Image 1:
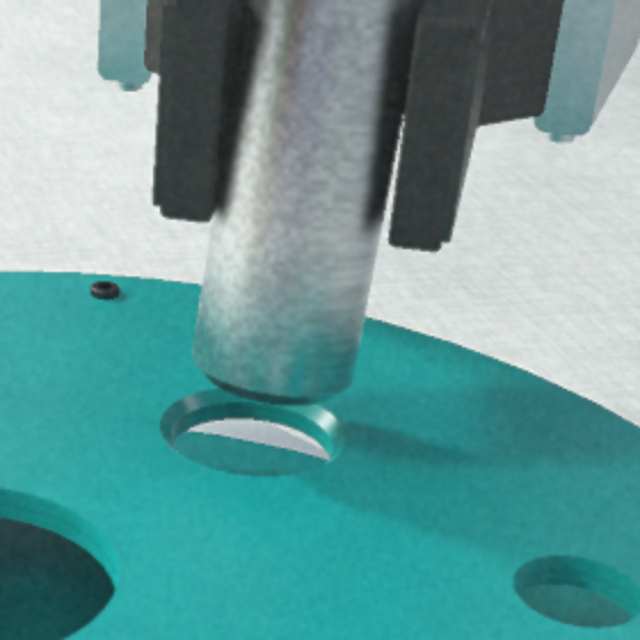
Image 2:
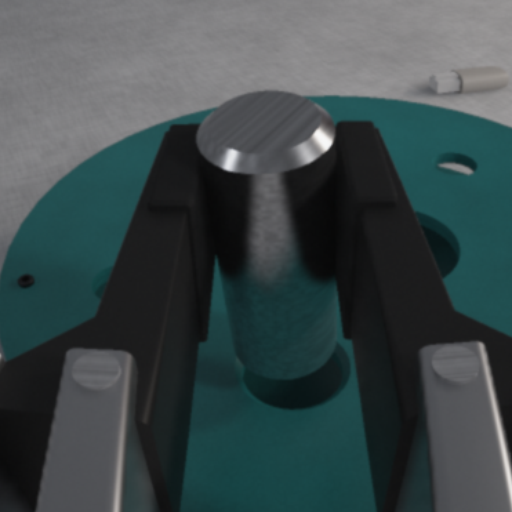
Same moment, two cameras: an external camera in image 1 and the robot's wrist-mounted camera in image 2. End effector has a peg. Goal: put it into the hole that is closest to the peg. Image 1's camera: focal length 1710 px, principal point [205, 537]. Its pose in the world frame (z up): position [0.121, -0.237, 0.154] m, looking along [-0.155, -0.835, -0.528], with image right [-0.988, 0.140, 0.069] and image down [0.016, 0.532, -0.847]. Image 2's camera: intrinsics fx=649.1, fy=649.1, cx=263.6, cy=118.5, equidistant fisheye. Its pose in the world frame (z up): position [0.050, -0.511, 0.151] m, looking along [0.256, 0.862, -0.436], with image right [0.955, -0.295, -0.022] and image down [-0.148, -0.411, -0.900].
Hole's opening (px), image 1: [252, 429]
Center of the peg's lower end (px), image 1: [269, 381]
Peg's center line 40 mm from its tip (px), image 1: [325, 57]
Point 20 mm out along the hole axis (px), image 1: [266, 284]
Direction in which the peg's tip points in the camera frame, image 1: [-0.14, 0.90, 0.42]
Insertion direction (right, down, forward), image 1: [-0.07, 0.85, 0.53]
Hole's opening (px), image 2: [292, 366]
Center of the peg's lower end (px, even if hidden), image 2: [285, 342]
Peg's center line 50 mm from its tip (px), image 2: [265, 135]
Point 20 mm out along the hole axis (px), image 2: [293, 294]
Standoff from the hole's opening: 7.1 mm
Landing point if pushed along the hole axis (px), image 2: [285, 366]
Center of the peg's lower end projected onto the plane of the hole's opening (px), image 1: [264, 431]
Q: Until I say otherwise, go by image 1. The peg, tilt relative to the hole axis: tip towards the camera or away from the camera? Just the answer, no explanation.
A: Towards
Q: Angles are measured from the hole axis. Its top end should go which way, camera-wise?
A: Toward the camera.
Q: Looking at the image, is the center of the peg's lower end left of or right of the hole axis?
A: Right
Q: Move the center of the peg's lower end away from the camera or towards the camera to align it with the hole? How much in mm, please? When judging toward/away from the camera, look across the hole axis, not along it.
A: Away, 0.1 mm
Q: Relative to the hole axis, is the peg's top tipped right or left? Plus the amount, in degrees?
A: Right, 4 deg
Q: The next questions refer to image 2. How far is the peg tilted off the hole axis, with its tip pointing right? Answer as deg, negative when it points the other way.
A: 3
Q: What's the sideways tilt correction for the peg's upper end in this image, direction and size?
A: Right, 3°
